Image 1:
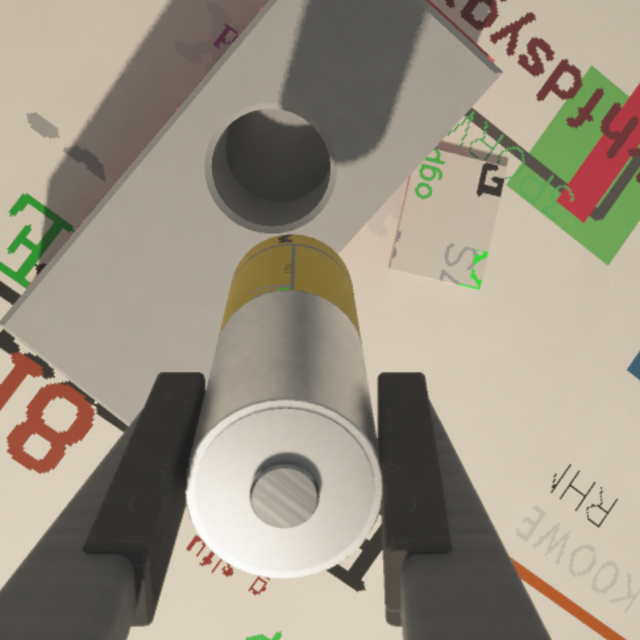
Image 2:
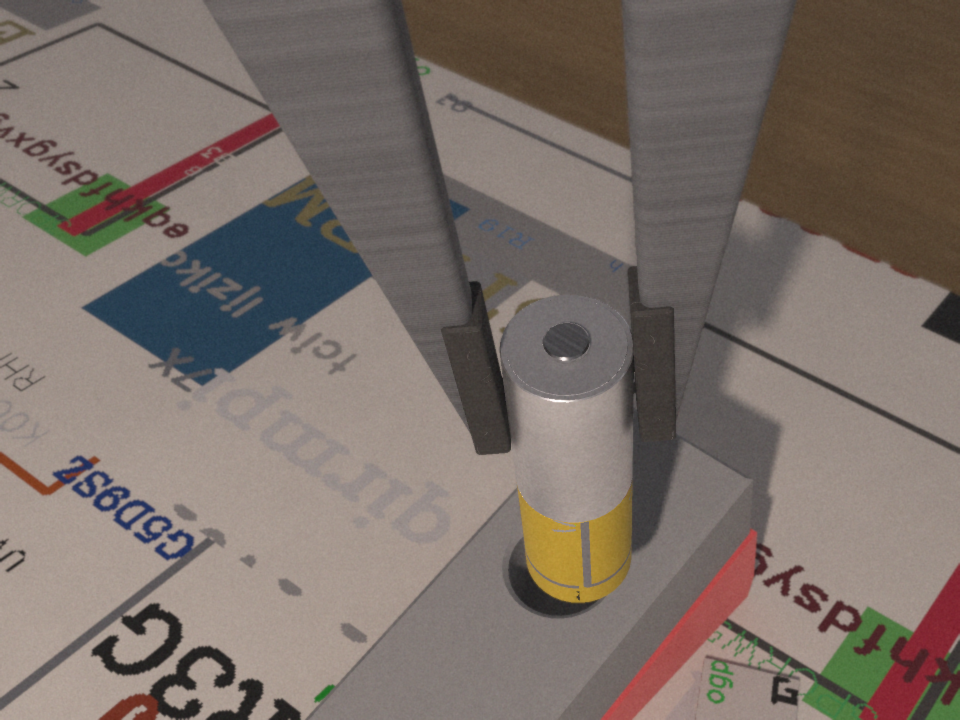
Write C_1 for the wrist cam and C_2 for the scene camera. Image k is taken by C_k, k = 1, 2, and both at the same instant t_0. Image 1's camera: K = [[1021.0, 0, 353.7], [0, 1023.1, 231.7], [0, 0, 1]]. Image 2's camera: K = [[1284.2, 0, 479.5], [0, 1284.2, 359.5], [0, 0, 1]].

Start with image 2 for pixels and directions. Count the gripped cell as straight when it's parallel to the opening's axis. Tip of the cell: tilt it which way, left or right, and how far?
3° to the right
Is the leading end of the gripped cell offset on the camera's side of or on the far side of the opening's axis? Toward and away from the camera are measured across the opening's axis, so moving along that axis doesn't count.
Camera's side
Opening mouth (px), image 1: (270, 169)
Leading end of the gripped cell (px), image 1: (291, 292)
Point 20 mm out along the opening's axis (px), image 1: (261, 189)
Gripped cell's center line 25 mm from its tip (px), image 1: (290, 343)
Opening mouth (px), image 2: (559, 564)
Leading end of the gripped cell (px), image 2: (578, 555)
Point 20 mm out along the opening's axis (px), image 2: (551, 522)
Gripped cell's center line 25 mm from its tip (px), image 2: (574, 491)
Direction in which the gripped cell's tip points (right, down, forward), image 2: [0.09, 0.59, 0.80]
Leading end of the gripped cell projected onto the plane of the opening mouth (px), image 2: (589, 625)
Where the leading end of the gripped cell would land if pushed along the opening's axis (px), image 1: (301, 243)
